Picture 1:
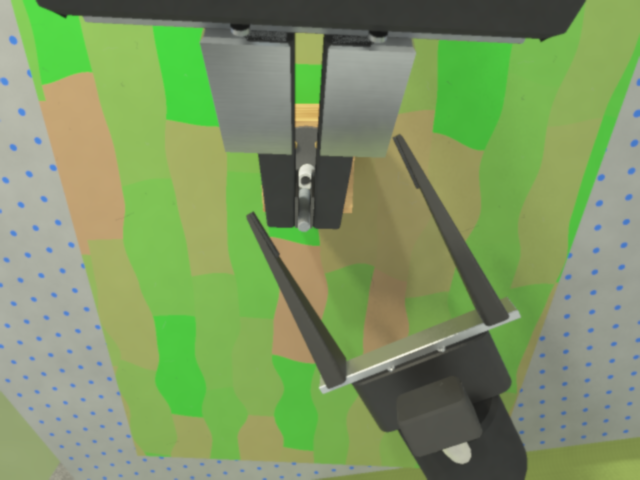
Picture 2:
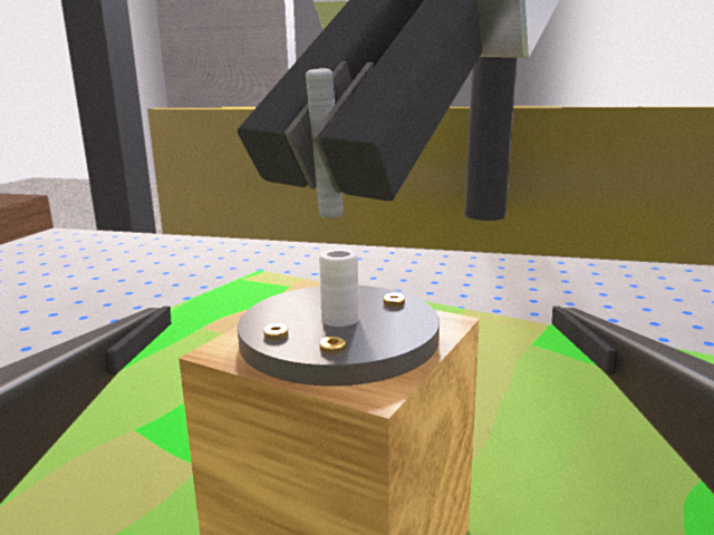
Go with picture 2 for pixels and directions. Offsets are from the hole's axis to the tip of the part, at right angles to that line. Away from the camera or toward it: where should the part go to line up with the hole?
Away from it

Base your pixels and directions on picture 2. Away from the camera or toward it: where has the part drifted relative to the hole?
Toward it

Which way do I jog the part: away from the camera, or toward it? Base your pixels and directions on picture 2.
away

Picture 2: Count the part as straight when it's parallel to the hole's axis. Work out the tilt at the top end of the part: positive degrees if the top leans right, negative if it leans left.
-3°

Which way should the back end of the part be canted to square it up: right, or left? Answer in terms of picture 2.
It should be canted right.

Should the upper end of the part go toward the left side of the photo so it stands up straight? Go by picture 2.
No

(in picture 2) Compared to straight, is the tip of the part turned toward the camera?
No

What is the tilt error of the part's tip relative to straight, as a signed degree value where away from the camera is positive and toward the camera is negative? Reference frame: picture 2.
+10°

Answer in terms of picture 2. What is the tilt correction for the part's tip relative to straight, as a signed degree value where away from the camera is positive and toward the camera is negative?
-10°

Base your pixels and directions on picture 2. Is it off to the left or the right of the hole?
left

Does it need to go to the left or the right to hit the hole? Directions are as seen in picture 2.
right

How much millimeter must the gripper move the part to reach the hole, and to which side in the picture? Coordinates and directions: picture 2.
1.4 mm to the right
